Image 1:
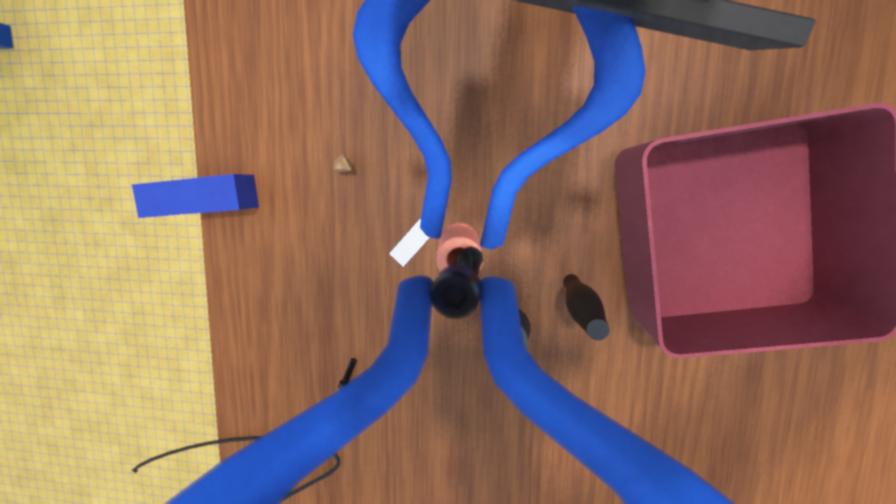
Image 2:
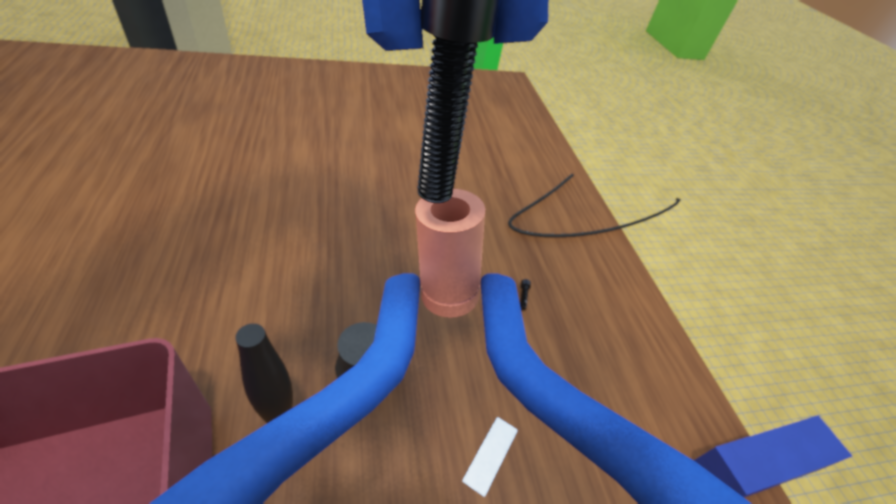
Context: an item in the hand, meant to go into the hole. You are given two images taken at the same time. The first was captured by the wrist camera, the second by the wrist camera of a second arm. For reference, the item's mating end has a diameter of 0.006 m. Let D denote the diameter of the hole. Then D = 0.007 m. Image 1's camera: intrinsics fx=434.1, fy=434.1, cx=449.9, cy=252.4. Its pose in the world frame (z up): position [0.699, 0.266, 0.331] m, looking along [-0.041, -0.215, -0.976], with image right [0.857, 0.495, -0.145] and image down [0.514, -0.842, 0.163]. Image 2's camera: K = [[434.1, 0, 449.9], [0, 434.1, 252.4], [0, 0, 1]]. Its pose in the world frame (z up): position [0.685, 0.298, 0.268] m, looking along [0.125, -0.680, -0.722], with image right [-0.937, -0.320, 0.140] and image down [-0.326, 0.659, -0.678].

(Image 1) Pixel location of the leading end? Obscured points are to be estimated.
[471, 257]
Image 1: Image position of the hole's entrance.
[459, 259]
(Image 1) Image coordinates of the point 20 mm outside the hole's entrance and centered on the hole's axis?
[459, 282]
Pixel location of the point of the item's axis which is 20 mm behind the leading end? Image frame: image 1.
[461, 280]
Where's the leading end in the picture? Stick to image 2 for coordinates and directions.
[434, 193]
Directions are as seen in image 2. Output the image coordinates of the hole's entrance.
[450, 209]
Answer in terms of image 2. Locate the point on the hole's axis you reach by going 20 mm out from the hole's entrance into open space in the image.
[450, 99]
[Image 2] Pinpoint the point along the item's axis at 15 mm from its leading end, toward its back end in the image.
[446, 105]
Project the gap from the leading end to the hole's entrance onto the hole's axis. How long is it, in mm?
5.4 mm
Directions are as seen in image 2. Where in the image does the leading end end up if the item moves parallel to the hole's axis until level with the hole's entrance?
[435, 218]
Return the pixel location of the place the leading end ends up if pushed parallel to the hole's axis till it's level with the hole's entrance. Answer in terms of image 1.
[471, 252]
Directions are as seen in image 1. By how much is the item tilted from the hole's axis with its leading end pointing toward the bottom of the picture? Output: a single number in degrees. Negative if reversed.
0
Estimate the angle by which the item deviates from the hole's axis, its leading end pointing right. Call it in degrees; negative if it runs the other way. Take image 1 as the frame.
8
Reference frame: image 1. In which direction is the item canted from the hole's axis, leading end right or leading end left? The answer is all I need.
Right
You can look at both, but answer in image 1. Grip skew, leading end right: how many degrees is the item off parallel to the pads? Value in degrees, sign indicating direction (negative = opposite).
8
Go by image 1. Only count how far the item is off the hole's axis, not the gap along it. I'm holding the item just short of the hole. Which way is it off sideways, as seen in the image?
Right.
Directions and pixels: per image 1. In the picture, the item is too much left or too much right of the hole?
Too much right
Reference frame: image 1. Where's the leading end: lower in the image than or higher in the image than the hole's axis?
Higher
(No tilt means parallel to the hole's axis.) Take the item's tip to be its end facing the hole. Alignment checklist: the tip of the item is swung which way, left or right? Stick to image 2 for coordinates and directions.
left
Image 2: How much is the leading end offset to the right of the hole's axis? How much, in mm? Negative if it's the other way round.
-2.6
